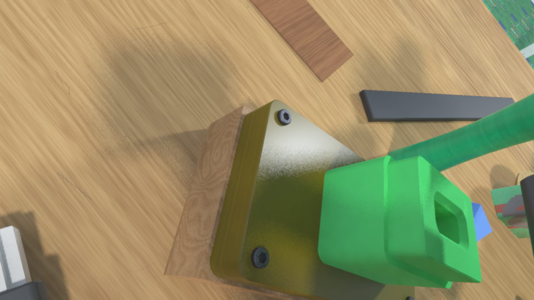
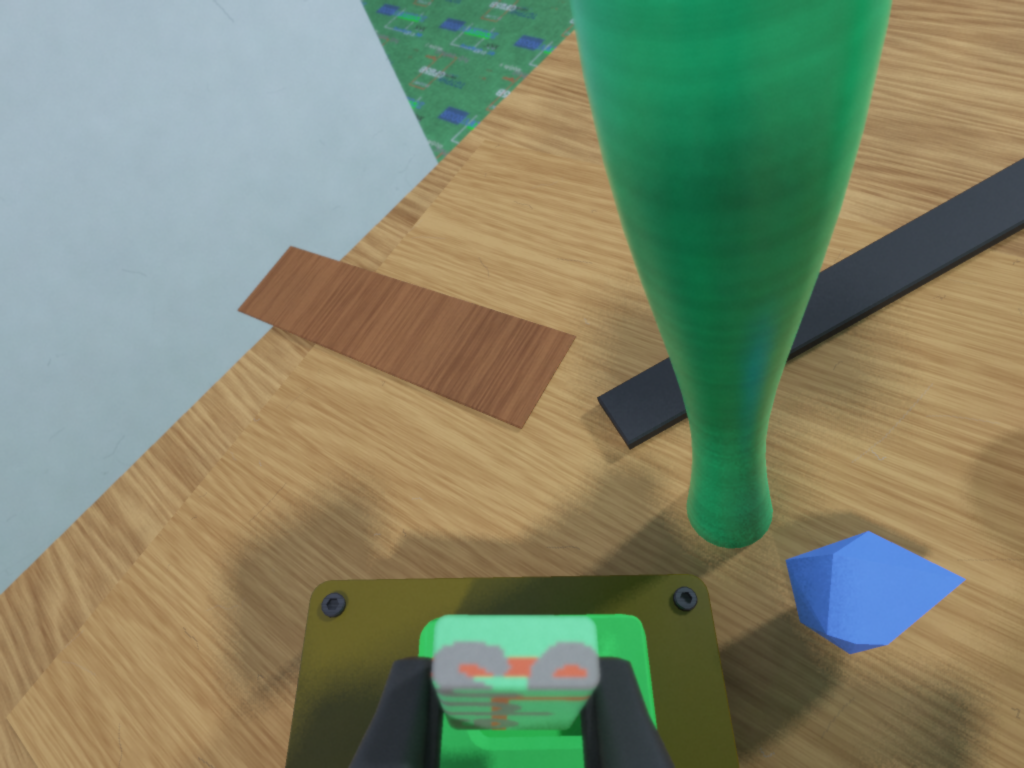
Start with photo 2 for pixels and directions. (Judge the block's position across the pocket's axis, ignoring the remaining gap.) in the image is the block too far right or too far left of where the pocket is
too far left
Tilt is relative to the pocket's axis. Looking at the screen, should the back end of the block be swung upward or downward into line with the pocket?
downward
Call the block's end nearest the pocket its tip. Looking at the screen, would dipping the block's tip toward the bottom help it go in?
No
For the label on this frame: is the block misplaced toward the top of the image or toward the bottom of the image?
Bottom
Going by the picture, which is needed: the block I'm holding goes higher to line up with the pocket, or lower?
higher
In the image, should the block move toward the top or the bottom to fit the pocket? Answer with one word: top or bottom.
top
